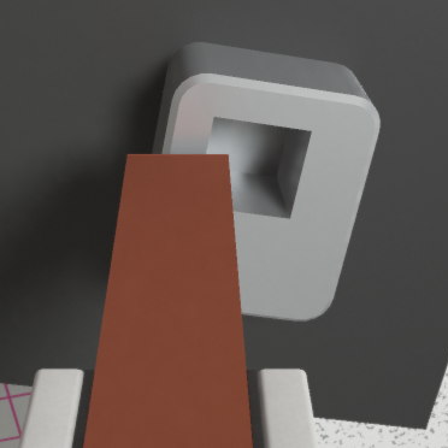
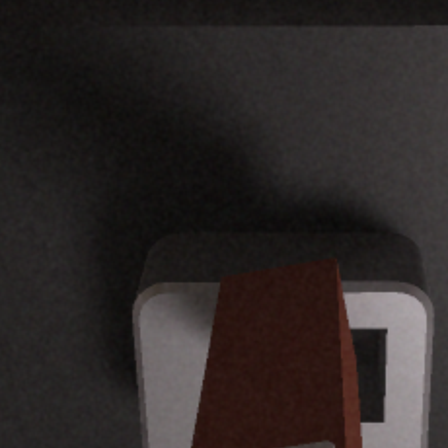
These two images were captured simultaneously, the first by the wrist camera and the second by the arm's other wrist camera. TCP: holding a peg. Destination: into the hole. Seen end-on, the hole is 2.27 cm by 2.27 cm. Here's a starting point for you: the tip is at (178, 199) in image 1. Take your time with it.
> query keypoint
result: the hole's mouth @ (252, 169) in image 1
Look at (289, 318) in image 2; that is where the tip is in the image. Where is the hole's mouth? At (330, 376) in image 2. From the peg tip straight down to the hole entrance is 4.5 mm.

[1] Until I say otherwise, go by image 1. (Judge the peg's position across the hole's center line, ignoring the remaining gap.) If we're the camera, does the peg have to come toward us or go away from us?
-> toward us
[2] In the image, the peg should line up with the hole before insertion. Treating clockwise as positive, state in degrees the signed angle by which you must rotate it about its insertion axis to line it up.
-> +10°
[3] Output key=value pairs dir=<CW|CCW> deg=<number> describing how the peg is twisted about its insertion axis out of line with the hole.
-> dir=CCW deg=10
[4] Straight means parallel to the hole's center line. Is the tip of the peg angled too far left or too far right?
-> Too far right
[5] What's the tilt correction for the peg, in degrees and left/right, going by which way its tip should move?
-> 3° left
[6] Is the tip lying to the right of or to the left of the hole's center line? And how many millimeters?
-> Left, 18.0 mm
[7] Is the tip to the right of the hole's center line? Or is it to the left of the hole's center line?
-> Left
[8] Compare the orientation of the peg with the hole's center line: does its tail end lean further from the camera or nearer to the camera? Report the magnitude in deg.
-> Nearer, 1 degree
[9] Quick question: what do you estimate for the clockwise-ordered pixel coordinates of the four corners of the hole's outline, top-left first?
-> (213, 116), (311, 131), (290, 218), (195, 206)
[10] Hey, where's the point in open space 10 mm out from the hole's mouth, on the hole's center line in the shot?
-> (258, 188)
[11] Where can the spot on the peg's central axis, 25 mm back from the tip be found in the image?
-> (176, 254)
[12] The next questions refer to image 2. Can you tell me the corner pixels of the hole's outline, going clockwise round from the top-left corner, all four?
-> (274, 328), (387, 328), (384, 422), (275, 422)
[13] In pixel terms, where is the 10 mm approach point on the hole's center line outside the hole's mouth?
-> (331, 404)
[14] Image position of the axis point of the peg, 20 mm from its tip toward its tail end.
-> (287, 368)
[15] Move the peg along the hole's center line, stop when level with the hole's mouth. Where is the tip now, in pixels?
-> (290, 307)
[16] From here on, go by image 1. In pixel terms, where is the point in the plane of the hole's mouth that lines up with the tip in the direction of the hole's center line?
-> (177, 190)
